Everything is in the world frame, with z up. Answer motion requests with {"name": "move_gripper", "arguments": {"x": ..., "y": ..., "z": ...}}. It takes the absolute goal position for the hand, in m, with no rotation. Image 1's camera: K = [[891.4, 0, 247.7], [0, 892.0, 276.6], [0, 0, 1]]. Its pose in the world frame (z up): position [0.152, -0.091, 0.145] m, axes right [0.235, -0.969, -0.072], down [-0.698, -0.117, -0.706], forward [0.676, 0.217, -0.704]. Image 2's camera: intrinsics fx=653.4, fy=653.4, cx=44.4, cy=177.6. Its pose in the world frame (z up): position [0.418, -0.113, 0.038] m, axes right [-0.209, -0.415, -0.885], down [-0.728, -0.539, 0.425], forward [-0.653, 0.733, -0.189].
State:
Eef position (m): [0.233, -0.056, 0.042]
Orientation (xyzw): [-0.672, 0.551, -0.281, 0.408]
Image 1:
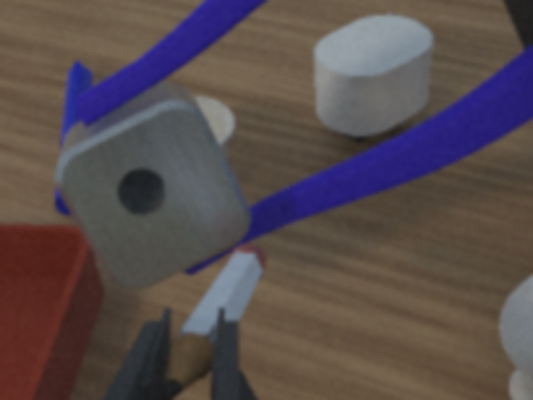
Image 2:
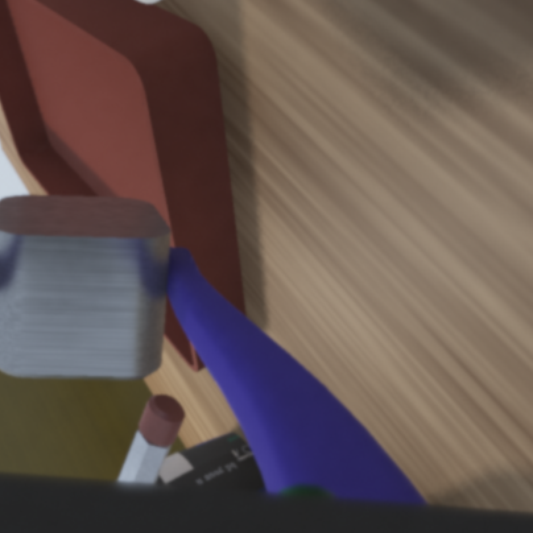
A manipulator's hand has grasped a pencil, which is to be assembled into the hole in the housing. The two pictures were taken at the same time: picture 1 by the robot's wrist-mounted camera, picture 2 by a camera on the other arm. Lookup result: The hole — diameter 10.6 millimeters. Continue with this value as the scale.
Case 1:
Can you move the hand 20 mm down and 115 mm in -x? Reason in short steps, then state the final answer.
Now at [0.233, -0.056, 0.042]
Move by [-0.115, 0.000, -0.020]
x: 0.233 - 0.115 = 0.118
y: -0.056 + 0.000 = -0.056
z: 0.042 - 0.020 = 0.022
So: {"name": "move_gripper", "arguments": {"x": 0.118, "y": -0.056, "z": 0.022}}
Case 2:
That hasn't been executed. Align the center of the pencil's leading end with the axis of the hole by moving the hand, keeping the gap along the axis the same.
{"name": "move_gripper", "arguments": {"x": 0.231, "y": -0.035, "z": 0.058}}
